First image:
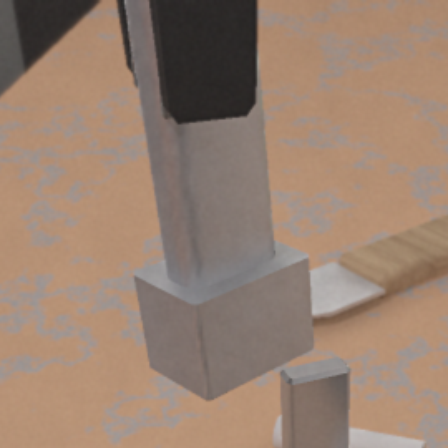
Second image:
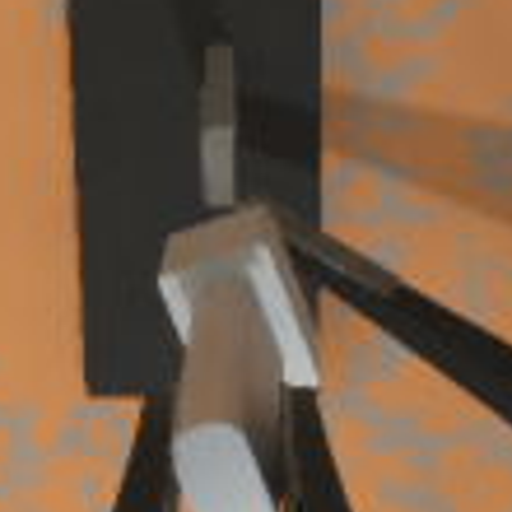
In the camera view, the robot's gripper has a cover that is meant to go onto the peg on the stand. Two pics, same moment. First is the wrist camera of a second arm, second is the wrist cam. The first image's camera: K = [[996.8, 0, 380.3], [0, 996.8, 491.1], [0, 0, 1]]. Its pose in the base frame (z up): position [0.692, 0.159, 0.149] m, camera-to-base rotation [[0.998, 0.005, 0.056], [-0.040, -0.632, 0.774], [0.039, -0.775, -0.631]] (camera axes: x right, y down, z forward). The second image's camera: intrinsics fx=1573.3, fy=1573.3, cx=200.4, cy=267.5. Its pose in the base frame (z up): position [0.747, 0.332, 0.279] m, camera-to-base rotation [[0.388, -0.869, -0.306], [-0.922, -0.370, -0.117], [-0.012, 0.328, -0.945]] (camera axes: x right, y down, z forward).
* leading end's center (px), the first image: [233, 357]
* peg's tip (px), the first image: [315, 367]
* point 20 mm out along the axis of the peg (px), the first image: [315, 262]
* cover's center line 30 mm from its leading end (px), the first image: [211, 175]
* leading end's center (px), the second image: [243, 287]
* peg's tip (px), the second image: [219, 169]
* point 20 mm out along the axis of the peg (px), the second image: [219, 209]
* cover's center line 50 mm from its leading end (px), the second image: [229, 448]
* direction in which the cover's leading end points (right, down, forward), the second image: [0.06, -0.36, 0.93]
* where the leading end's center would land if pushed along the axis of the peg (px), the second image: [242, 270]
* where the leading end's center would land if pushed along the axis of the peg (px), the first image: [235, 396]
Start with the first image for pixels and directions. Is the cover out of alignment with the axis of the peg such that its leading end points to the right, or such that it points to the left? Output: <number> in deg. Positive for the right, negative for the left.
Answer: +3
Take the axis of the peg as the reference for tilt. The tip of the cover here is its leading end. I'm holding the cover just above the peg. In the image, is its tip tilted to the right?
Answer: Yes
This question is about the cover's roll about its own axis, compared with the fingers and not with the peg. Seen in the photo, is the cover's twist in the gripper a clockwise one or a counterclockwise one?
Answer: It's a counterclockwise twist.
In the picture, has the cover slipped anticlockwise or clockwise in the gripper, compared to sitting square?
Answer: anticlockwise
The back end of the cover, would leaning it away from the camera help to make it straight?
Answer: No
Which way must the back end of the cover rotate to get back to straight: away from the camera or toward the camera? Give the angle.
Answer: Toward the camera, 2°
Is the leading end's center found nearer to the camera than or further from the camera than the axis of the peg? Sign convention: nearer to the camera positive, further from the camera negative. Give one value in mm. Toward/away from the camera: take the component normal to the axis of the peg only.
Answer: +8.5
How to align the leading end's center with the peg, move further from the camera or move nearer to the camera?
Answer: further
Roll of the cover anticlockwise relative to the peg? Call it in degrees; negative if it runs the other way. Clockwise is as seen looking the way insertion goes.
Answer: +20
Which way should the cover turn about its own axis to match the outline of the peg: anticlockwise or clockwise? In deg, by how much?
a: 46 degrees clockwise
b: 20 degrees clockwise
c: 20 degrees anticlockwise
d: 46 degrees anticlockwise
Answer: b
